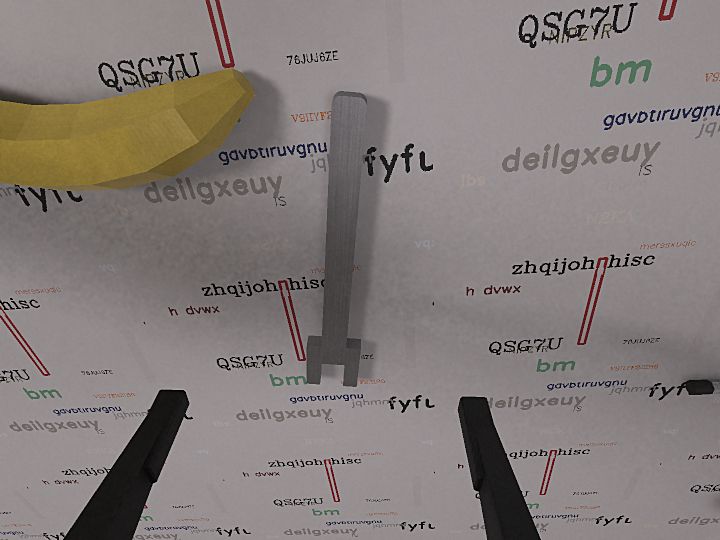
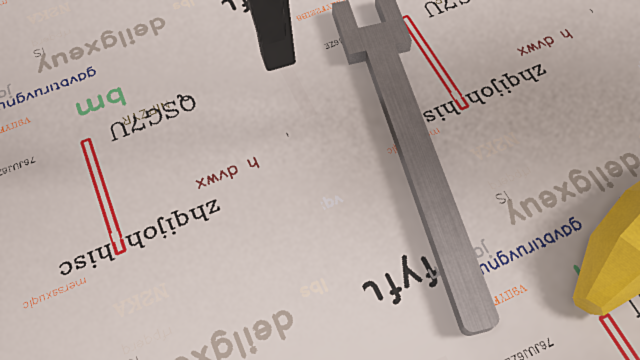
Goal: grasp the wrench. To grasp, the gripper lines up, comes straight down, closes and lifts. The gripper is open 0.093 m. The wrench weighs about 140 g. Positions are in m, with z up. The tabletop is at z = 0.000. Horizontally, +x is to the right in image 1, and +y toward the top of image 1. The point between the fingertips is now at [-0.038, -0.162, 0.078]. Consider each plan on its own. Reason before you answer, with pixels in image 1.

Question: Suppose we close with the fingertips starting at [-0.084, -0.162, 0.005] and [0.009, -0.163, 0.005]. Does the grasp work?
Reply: Open fingertips: [240, 275] and [432, 279]
Their height above the table: 0.005 m
Way in: clear.
The fingers overlap it by 0.003 m from their tips.
Width at the pads: 0.013 m
Once gripped, the pads press on it head-on.
Weight: about 140 g
Center of mass: [338, 280], 0.003 m horizontally from the middle of where it's gripped
The pads can hold that.
Answer: Yes.

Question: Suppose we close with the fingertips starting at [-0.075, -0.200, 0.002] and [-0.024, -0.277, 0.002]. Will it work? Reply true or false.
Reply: Open fingertips: [268, 330] and [363, 421]
Their height above the table: 0.002 m
Way in: clear.
The fingers overlap it by 0.006 m from their tips.
They only catch its edge, so the first finger pushes it aside.
Answer: false

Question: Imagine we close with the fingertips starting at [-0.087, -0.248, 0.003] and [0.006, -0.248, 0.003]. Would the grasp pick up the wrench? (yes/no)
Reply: Open fingertips: [259, 391] and [414, 393]
Their height above the table: 0.003 m
Way in: clear.
Between the pads: nothing. They close 0.008 m to the side of it.
Answer: no

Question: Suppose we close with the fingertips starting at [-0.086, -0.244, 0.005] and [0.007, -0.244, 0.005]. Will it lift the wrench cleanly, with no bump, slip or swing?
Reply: Open fingertips: [258, 389] and [416, 391]
Their height above the table: 0.005 m
Way in: clear.
Between the pads: nothing. They close 0.004 m to the side of it.
Answer: No.

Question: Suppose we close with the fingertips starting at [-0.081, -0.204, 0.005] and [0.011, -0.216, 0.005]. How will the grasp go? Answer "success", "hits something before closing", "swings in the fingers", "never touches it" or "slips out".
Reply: Open fingertips: [258, 339] and [428, 357]
Their height above the table: 0.005 m
Way in: clear.
The fingers overlap it by 0.003 m from their tips.
Width at the pads: 0.029 m
Once gripped, the pads press on it head-on.
Weight: about 140 g
Center of mass: [338, 280], 0.044 m horizontally from the middle of where it's gripped
The pads can hold that.
Answer: success
